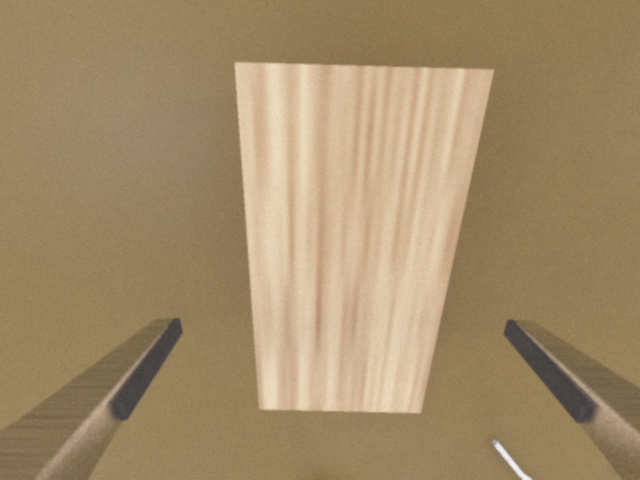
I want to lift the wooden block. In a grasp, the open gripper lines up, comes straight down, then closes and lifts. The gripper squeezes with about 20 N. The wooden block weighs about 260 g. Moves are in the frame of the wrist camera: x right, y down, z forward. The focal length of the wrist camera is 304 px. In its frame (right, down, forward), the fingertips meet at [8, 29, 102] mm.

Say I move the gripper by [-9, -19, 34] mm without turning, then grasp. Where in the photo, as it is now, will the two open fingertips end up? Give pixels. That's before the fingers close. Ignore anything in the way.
[197, 260] and [438, 261]

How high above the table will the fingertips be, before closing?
19 mm

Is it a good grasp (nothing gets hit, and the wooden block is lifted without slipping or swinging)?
Yes

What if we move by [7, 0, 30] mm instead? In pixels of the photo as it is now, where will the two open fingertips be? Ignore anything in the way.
[228, 305] and [477, 306]

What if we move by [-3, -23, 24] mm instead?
[200, 254] and [461, 254]

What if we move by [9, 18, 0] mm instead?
[210, 379] and [532, 381]

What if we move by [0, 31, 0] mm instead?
[182, 417] and [504, 419]

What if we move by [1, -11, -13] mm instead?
[163, 299] and [534, 301]
